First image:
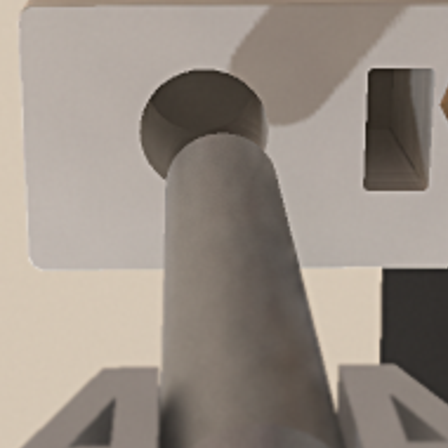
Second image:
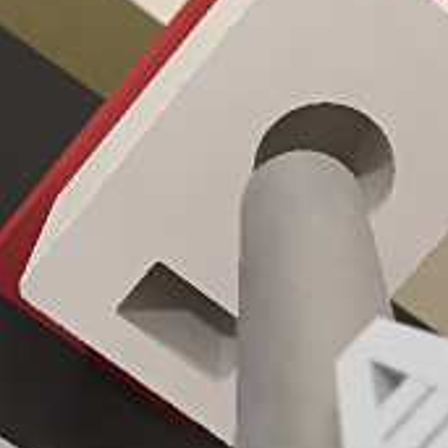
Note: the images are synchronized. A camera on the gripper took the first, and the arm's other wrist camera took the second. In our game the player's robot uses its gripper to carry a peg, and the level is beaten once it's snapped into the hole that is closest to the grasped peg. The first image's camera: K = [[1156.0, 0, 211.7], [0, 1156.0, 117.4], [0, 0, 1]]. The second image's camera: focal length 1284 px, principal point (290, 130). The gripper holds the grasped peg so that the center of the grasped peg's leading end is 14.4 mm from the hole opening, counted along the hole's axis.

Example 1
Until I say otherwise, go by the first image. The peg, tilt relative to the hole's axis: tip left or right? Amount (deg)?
0°

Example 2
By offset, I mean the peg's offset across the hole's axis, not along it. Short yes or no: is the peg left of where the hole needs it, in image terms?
No

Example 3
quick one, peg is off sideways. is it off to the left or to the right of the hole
to the right

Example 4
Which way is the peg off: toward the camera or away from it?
Away from the camera, 3 mm.

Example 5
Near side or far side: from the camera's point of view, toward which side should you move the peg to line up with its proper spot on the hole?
Near side
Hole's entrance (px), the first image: (204, 131)
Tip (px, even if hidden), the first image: (221, 182)
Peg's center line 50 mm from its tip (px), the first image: (240, 351)
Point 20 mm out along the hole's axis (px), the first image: (207, 175)
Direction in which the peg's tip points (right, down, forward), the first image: [-0.03, -0.28, 0.96]
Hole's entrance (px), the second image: (324, 171)
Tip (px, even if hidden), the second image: (301, 204)
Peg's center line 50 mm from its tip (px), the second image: (323, 393)
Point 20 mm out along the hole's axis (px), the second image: (333, 221)
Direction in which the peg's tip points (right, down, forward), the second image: [-0.03, -0.28, 0.96]
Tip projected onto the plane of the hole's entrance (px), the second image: (297, 169)
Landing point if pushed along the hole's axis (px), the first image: (217, 150)
